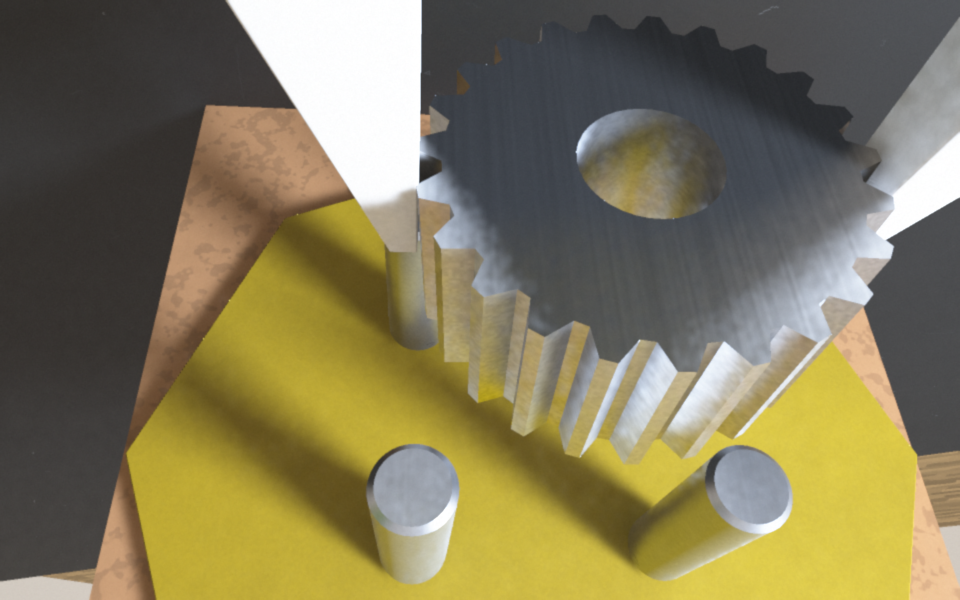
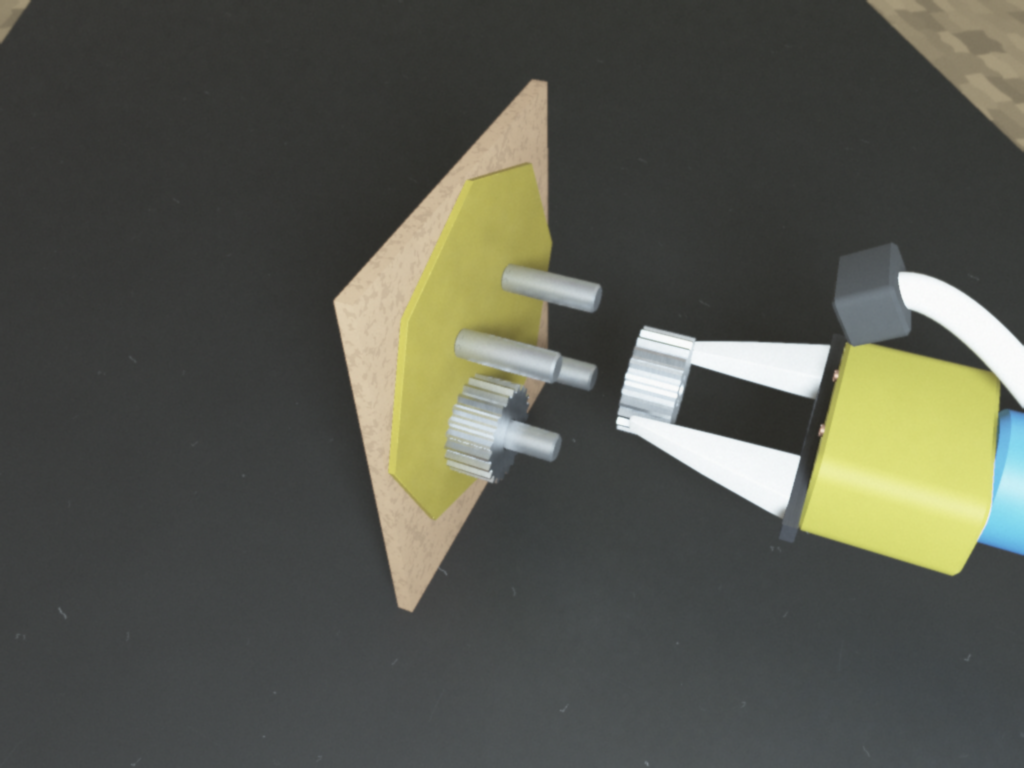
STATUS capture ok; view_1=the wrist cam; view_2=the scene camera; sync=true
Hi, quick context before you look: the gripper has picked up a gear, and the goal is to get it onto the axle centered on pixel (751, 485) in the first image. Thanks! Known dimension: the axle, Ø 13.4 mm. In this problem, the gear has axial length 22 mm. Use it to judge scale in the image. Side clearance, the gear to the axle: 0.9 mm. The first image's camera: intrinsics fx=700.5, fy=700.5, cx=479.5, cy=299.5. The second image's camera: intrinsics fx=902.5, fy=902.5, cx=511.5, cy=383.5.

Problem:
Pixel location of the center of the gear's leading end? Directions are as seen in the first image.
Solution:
(610, 283)

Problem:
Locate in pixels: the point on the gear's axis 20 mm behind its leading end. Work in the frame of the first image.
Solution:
(646, 176)

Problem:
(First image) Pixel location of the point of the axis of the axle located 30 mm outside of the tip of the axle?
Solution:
(862, 413)

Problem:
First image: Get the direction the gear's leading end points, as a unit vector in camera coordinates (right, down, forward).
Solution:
[-0.03, 0.54, 0.84]

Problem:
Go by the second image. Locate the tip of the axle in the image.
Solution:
(557, 368)

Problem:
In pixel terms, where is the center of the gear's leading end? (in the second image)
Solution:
(632, 377)

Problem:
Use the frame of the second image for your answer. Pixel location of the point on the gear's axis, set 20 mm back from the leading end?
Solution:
(675, 389)

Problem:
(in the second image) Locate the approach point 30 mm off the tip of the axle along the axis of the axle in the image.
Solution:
(625, 387)

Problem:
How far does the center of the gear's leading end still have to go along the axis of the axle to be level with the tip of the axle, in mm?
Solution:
26 mm

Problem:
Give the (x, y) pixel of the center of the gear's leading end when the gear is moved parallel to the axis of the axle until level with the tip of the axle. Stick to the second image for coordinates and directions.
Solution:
(577, 363)

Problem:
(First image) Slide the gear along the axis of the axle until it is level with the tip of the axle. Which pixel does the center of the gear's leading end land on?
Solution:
(571, 368)

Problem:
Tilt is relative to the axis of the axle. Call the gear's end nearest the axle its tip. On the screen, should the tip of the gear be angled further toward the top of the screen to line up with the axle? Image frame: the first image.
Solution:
Yes

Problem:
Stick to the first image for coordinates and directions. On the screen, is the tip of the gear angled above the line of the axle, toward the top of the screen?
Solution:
No

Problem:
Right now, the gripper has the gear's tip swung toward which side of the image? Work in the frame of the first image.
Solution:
Right

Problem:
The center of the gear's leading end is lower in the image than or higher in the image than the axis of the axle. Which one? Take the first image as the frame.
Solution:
higher
